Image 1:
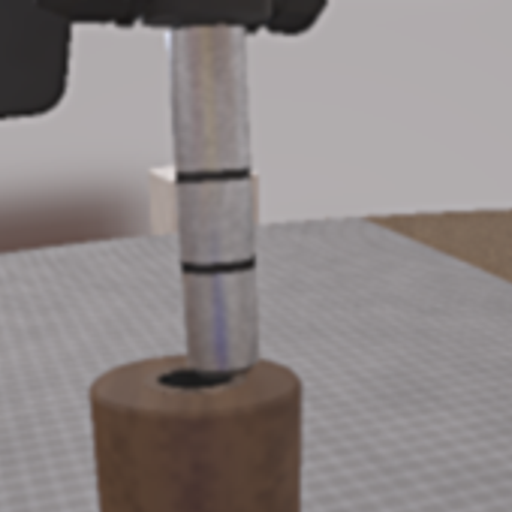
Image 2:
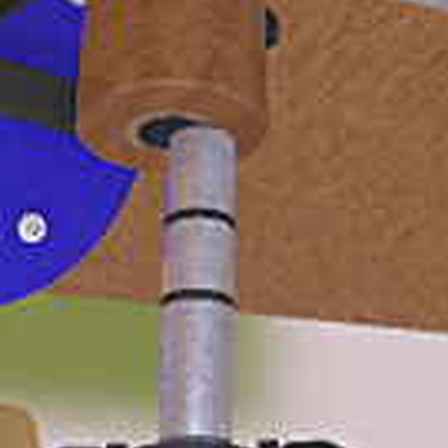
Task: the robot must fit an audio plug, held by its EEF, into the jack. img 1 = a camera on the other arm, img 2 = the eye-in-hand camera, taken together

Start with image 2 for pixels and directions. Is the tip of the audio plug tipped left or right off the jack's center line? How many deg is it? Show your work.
Tip at (202, 135)
20 mm back along its center line: (197, 339)
If it were straight, that would be at (204, 340)
The difference has a component of 7.4 px left
At about 11.55 px/mm, that's 7.4 / 11.55 = 0.6 mm
Its rear end leans asin(0.6 / 20) = 2° that way, so its tip points right
Answer: right, 2°

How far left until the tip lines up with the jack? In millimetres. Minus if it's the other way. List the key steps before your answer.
Tip at (202, 135), jack at (171, 133)
Gap along the axis ≈ 0.2 mm
Pushed straight in, it lands at (202, 133)
Its miss has a component of 31.0 px right
Scale that way ≈ 10.61 px/mm
Offset = 31.0 / 10.61 = 2.9 mm
Answer: 2.9
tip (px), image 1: (224, 370)
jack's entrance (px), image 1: (195, 378)
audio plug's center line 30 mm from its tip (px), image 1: (205, 20)
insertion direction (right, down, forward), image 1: [0.00, 0.93, 0.36]
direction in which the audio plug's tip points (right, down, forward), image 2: [-0.01, -0.95, 0.31]
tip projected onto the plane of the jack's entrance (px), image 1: (224, 373)
